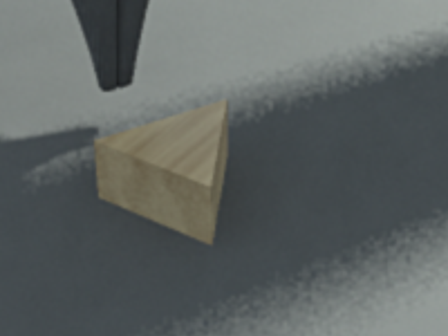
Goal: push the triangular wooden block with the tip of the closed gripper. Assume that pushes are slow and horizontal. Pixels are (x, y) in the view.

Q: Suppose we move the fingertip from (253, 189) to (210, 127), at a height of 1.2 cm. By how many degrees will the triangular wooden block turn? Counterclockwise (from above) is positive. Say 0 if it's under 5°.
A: 22
